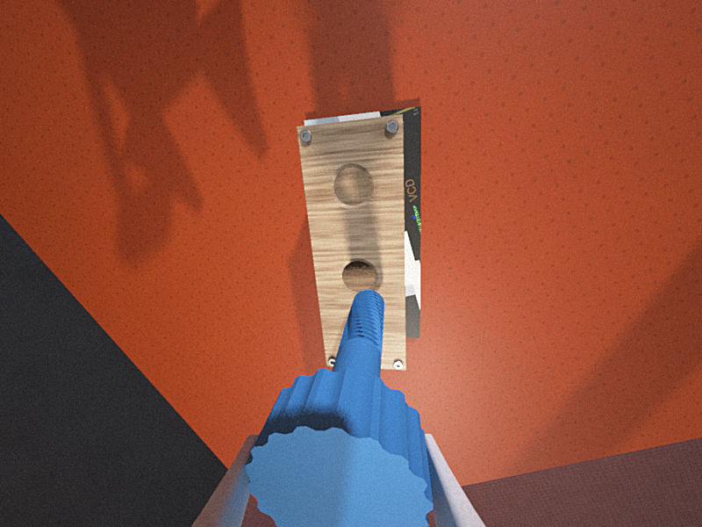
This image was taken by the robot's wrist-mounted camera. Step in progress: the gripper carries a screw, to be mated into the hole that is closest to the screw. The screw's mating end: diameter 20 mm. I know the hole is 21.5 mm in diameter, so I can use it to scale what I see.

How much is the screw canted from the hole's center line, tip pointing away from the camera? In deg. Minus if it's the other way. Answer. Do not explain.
-1
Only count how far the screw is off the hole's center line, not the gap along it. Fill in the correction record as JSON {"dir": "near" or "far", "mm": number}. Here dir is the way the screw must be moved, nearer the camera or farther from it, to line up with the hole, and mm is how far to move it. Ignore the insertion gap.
{"dir": "near", "mm": 10}
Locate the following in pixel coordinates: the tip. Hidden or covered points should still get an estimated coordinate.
(368, 303)
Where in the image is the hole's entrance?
(358, 277)
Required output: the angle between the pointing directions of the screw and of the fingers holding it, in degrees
10
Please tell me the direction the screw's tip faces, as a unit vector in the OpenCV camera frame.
[0.15, -0.34, 0.93]
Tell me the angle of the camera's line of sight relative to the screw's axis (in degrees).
29
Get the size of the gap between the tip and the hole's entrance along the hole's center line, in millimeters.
11
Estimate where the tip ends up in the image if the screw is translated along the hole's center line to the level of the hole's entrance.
(370, 295)
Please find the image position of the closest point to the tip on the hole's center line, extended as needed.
(355, 284)
